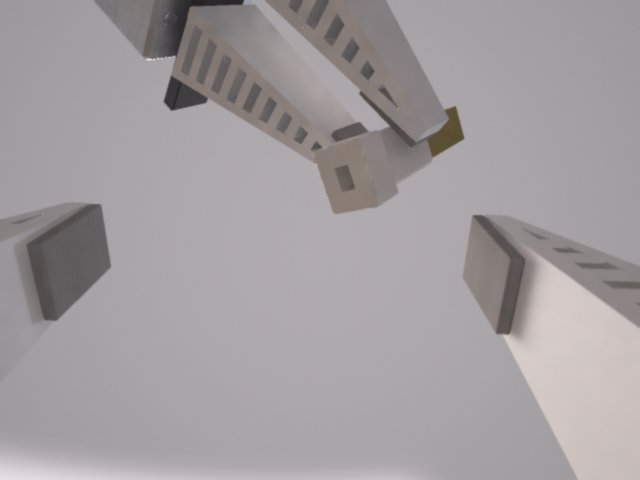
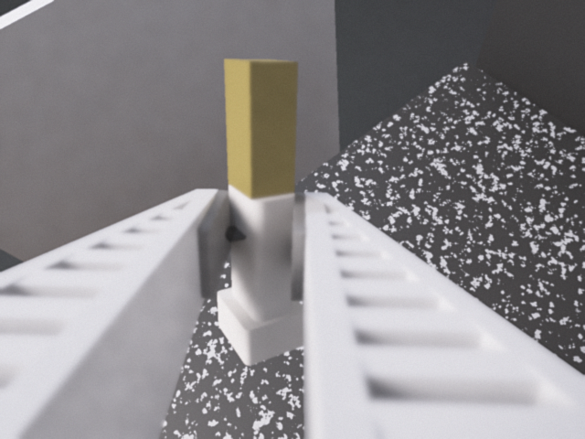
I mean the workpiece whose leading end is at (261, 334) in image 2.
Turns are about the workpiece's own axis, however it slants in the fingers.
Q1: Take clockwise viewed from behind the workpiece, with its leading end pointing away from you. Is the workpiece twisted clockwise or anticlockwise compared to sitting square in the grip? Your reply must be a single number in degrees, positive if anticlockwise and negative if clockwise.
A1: 31
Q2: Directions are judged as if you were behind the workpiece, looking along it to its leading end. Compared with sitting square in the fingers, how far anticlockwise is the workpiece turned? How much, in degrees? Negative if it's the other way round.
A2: 31
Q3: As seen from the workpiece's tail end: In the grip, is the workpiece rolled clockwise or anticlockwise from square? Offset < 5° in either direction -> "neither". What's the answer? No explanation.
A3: anticlockwise
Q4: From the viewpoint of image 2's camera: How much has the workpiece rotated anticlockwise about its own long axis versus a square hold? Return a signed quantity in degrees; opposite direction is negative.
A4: 31
